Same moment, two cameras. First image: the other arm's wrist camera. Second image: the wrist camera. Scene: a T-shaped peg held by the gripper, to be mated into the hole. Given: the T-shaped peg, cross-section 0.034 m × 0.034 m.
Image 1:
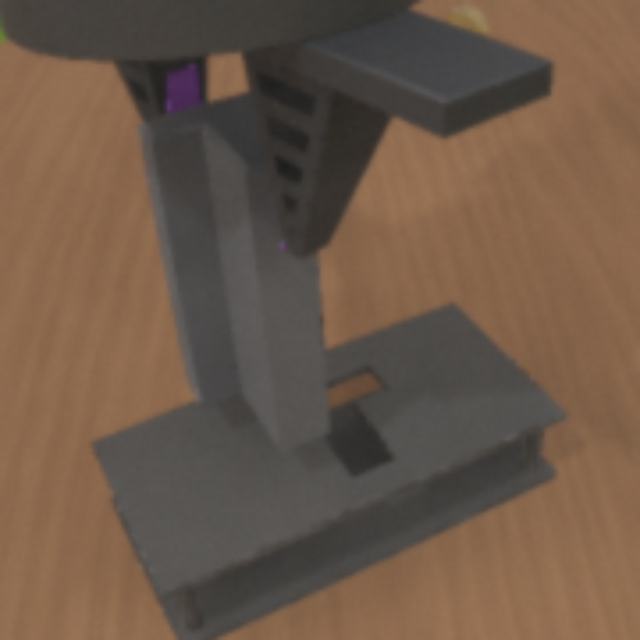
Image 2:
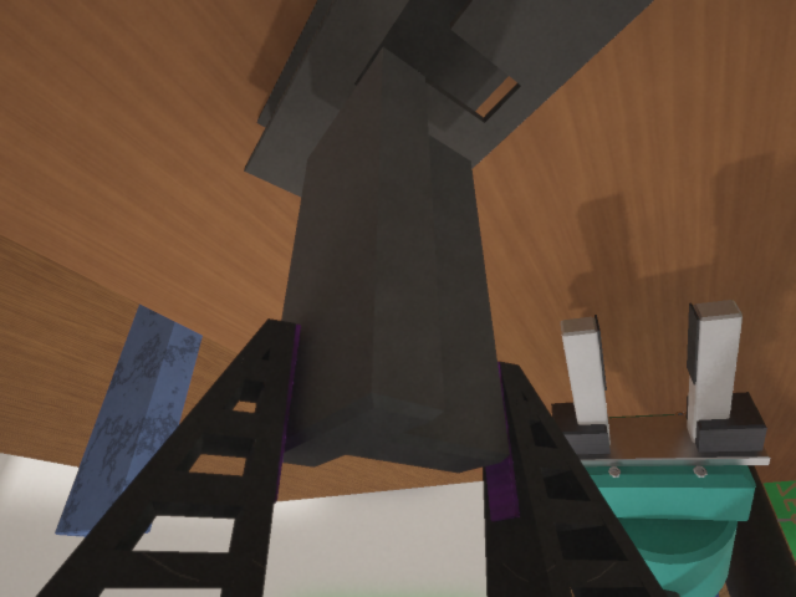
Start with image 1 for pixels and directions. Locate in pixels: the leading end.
(276, 402)
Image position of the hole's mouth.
(343, 425)
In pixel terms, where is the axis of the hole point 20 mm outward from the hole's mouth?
(339, 367)
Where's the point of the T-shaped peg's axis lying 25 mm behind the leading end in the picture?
(265, 323)
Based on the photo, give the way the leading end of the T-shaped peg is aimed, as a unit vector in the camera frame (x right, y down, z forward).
[-0.04, 0.68, 0.73]
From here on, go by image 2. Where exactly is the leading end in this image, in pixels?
(402, 142)
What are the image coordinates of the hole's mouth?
(452, 67)
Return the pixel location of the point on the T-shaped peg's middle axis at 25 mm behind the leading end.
(402, 218)
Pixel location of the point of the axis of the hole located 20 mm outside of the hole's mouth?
(458, 119)
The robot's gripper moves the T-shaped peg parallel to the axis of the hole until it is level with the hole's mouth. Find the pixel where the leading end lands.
(401, 109)
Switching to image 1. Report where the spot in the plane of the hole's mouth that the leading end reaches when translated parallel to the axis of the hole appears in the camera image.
(281, 440)
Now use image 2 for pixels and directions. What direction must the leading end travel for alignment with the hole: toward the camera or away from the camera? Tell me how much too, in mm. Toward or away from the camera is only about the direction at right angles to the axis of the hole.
Toward, 9.8 mm
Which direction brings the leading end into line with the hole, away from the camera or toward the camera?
Toward
